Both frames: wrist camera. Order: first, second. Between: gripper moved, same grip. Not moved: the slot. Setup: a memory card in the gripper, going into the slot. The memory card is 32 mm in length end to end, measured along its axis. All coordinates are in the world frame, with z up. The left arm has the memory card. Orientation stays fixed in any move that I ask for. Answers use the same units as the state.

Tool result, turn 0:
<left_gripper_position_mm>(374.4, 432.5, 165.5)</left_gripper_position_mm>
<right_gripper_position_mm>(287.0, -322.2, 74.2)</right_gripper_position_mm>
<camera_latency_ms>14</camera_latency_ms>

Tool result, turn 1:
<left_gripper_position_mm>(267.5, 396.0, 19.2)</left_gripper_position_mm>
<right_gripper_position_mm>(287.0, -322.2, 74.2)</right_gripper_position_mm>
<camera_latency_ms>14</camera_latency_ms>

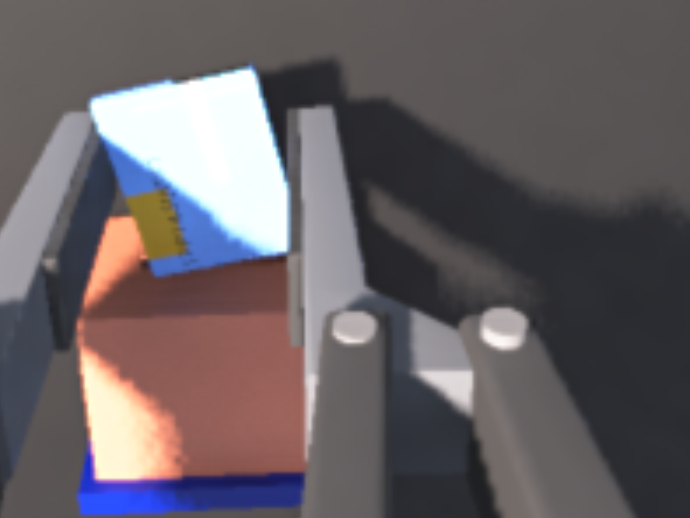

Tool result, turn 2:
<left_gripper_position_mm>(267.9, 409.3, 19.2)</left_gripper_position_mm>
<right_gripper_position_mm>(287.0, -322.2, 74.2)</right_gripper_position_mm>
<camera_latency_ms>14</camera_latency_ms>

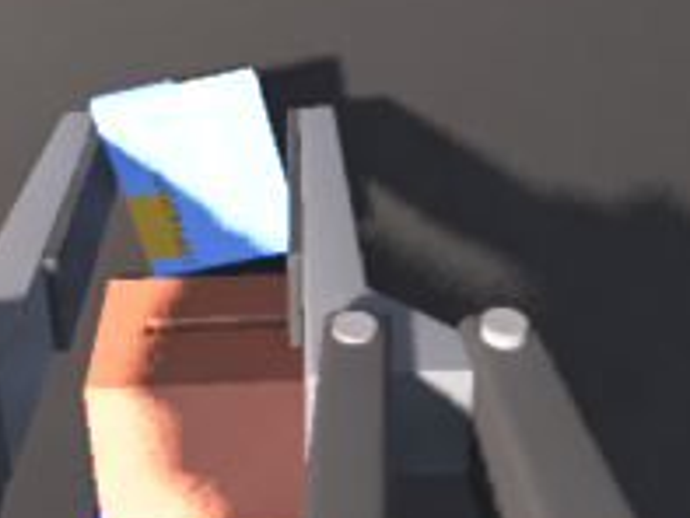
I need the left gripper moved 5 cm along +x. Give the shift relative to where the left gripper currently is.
(50.0, 0.0, 0.0)
